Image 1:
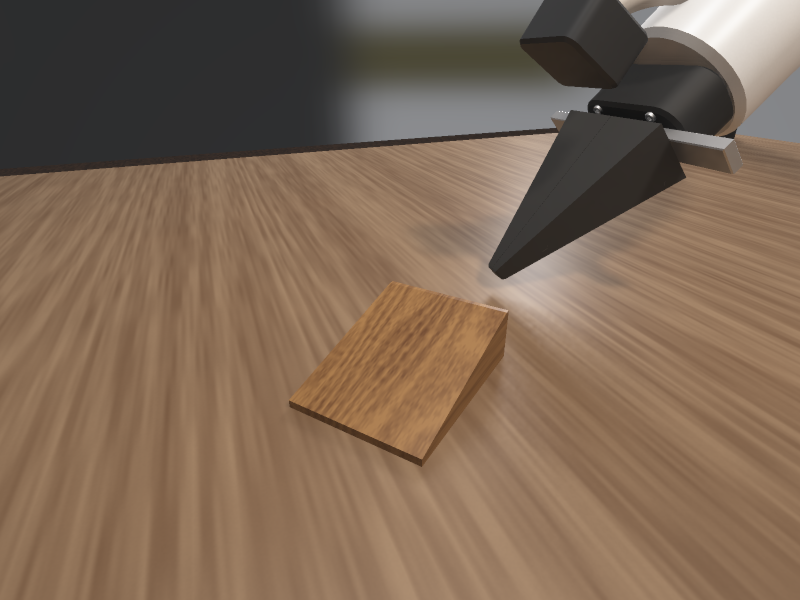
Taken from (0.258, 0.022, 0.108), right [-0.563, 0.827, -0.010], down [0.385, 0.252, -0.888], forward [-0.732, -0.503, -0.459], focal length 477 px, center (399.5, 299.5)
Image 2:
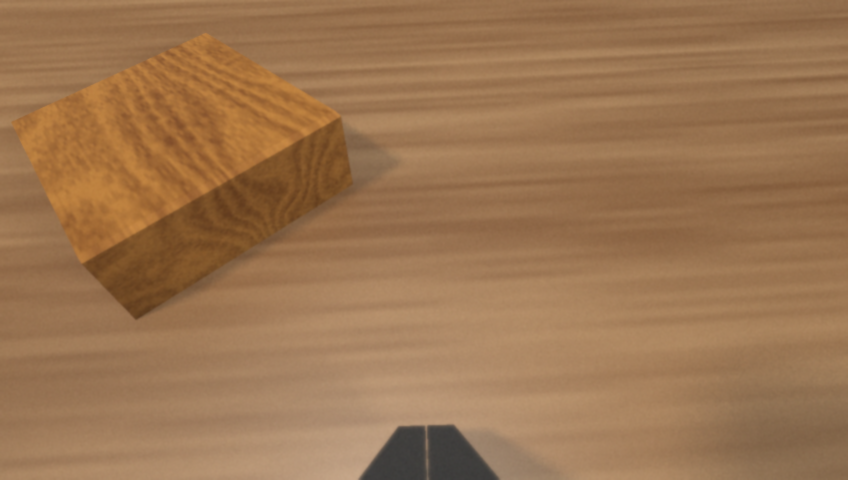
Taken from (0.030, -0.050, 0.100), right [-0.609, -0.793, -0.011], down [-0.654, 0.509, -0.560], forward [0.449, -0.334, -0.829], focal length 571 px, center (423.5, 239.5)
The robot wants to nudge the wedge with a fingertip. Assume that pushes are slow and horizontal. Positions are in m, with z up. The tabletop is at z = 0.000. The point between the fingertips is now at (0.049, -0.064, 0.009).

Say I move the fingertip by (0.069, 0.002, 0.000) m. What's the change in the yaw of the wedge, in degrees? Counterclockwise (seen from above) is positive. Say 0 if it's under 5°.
0
